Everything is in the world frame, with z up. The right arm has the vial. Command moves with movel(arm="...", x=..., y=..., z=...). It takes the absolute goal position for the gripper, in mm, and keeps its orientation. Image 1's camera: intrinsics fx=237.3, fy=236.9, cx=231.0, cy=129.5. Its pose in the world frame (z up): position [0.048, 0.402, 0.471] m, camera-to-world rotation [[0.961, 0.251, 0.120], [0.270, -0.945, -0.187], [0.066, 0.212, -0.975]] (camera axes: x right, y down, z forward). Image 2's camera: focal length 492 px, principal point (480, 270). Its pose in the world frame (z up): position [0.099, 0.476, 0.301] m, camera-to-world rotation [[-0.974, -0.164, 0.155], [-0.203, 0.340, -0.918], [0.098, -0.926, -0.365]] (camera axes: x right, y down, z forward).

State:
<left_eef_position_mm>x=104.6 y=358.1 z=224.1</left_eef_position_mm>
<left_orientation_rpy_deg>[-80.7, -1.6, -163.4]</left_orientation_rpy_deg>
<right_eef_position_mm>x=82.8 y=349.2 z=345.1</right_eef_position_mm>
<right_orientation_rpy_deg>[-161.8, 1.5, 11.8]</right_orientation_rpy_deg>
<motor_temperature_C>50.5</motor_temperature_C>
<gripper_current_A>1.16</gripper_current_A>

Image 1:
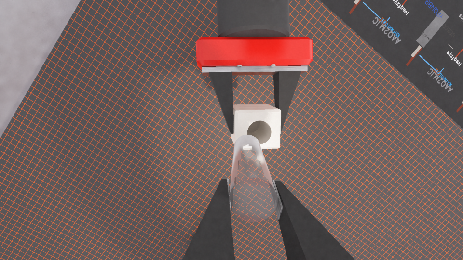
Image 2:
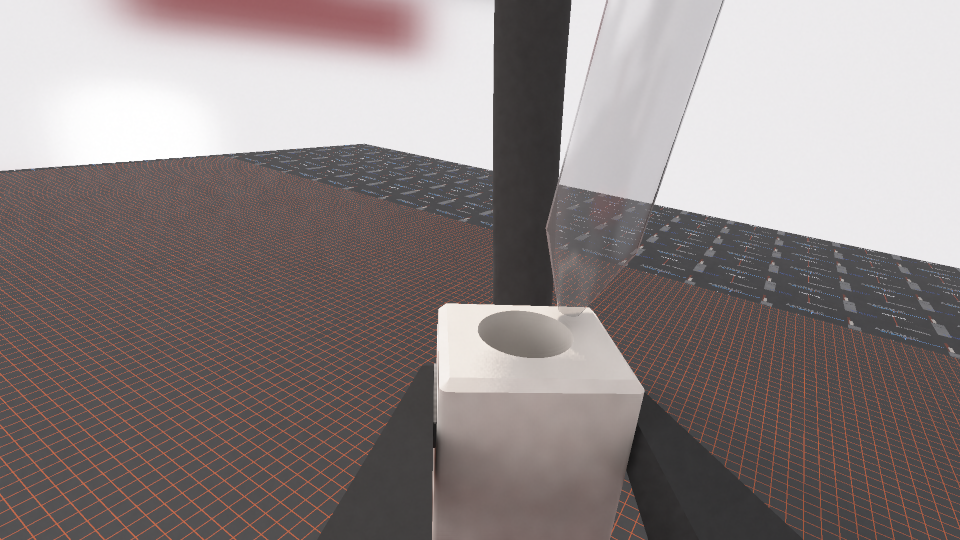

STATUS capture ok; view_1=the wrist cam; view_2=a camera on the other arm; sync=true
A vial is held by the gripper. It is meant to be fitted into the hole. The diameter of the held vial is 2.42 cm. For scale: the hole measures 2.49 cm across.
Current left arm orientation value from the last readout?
[-80.7, -1.6, -163.4]
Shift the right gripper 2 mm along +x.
movel(arm="right", x=84.8, y=349.2, z=345.1)
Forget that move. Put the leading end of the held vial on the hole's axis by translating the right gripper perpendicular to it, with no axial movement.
movel(arm="right", x=93.2, y=361.2, z=344.7)
